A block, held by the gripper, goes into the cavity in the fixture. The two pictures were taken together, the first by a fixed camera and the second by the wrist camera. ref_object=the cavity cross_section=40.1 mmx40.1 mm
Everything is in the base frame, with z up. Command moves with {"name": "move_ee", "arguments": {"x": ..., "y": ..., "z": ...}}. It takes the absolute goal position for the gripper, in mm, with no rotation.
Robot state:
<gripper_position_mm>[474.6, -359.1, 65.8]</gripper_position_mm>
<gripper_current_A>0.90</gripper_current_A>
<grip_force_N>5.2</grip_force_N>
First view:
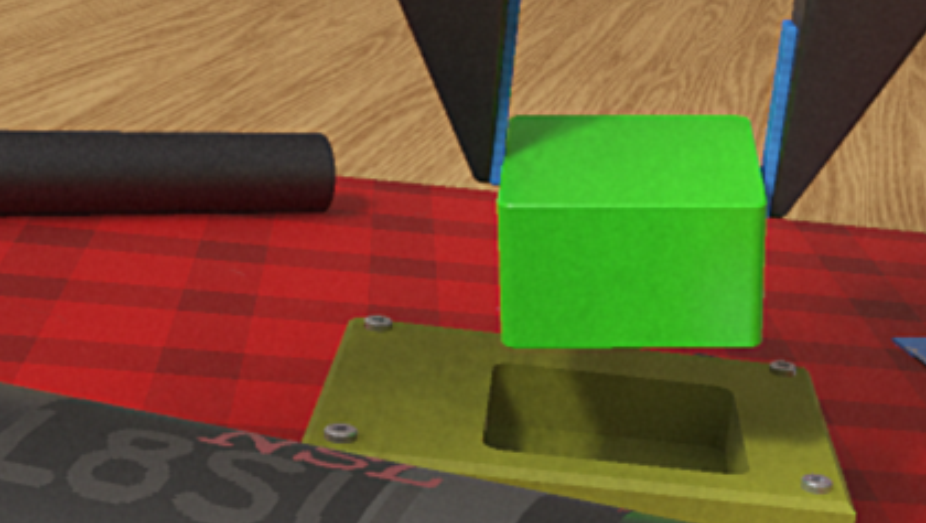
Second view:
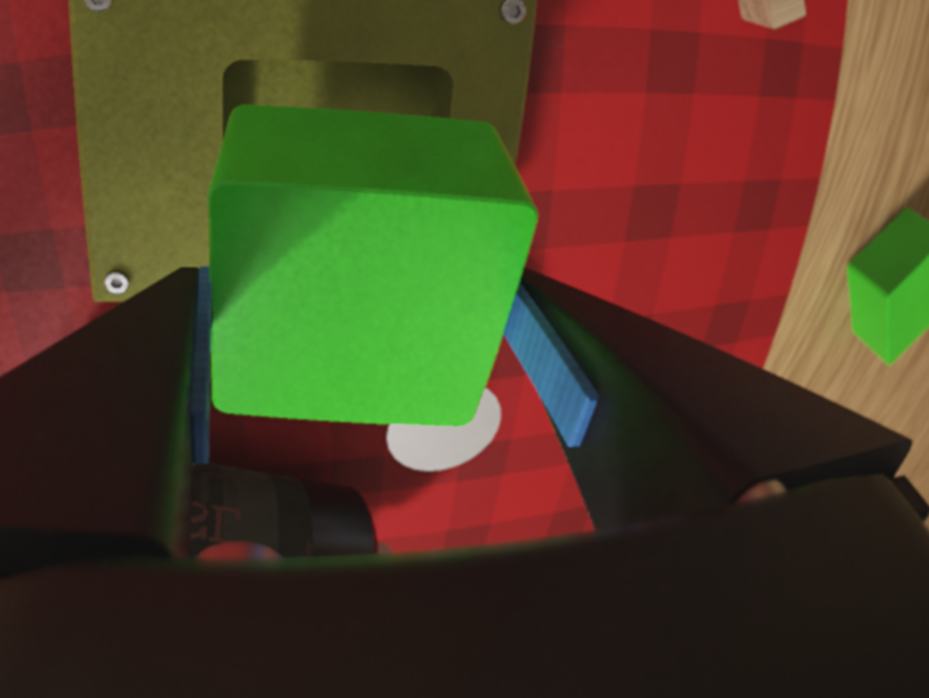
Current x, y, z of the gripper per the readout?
[474.6, -359.1, 65.8]
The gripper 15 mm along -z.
{"name": "move_ee", "arguments": {"x": 474.6, "y": -359.1, "z": 50.8}}
